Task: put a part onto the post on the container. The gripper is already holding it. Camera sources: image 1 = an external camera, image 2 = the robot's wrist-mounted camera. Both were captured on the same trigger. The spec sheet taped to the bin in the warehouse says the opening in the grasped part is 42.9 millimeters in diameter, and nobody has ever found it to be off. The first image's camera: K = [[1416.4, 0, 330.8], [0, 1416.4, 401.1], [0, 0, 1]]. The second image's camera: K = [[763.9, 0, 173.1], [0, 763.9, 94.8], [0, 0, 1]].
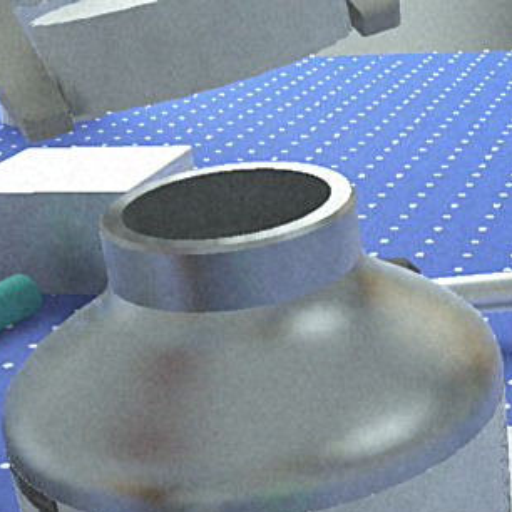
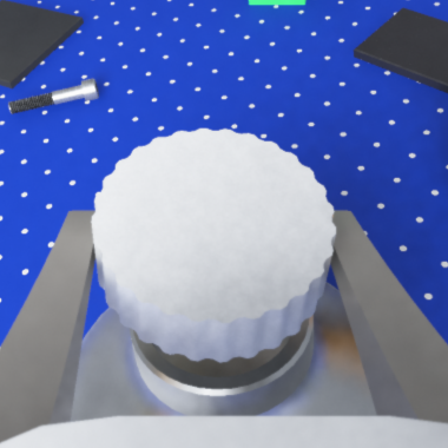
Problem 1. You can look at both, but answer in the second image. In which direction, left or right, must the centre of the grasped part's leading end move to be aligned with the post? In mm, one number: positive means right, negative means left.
0.5

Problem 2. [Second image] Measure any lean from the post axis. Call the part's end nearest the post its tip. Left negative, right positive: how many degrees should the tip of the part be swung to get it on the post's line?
6°

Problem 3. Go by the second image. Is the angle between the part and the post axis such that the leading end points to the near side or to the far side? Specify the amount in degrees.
far side, 7°

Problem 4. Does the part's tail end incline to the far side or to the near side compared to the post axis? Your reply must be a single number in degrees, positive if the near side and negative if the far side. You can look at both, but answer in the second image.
7

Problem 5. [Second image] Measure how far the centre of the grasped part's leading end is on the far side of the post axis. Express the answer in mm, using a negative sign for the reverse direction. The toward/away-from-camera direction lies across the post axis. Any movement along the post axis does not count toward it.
-2.7

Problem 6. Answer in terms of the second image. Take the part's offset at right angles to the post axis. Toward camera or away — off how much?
2.7 mm toward the camera.
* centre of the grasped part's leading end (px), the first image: [205, 68]
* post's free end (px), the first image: [226, 201]
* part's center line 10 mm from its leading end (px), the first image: [186, 3]
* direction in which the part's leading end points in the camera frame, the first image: [0.25, 0.90, 0.37]
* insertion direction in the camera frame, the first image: [0.10, 0.89, 0.45]
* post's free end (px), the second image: [219, 310]
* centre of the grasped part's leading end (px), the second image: [211, 255]
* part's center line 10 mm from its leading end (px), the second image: [212, 225]
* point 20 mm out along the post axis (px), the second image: [212, 248]
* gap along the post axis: 20.7 mm
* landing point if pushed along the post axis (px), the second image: [218, 320]
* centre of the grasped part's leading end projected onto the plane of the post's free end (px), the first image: [223, 196]

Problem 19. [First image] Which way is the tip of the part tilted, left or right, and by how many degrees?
Right, 8 degrees

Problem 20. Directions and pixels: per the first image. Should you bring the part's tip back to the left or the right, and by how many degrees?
The left, 8°
